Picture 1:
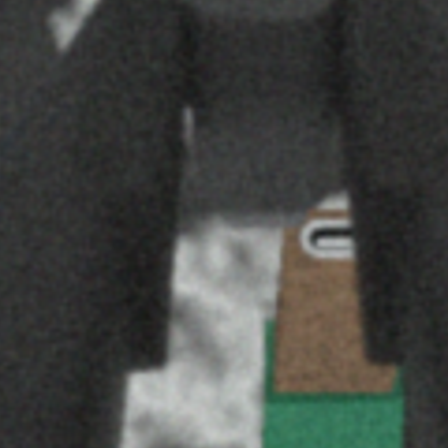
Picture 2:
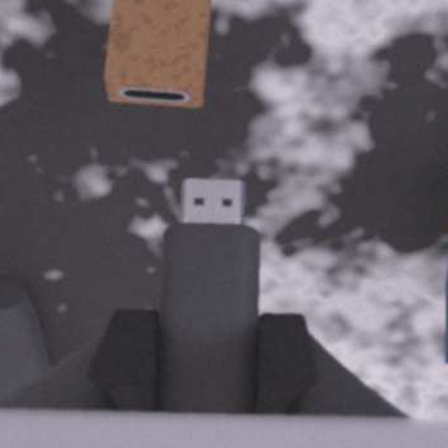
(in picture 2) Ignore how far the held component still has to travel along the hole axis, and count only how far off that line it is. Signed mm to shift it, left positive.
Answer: 9.1 mm
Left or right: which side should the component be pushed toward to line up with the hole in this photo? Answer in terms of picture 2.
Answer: left
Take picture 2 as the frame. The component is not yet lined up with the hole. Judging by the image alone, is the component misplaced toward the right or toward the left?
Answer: Toward the right
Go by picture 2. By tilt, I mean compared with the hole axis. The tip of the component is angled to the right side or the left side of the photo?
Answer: It is angled to the left side.
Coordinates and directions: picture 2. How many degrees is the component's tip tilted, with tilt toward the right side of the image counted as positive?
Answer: -2.4°
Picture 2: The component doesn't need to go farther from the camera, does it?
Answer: Yes, it does.
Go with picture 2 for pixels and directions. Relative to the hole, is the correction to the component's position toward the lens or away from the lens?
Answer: Away from the lens
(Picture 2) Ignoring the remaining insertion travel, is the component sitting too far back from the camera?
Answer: No.
